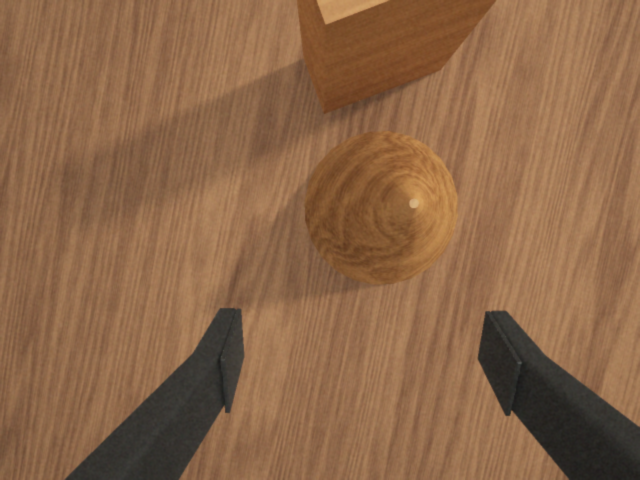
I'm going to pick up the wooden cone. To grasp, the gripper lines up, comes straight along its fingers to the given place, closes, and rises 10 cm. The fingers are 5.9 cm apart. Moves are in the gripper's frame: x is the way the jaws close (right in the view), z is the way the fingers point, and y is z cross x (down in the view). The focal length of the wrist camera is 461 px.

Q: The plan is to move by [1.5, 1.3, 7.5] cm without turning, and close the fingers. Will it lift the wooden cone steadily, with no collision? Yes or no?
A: No

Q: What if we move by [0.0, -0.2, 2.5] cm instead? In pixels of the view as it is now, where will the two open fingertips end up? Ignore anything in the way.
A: [255, 277] and [454, 279]

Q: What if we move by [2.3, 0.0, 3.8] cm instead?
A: [333, 266] and [516, 268]

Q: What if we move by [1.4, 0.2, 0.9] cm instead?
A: [299, 321] and [519, 323]

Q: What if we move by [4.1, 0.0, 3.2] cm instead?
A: [392, 274] and [581, 276]

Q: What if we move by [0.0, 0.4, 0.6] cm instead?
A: [247, 331] and [471, 333]

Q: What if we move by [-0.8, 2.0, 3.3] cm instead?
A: [239, 326] and [418, 327]

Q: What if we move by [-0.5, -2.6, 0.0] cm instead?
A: [214, 236] and [475, 238]
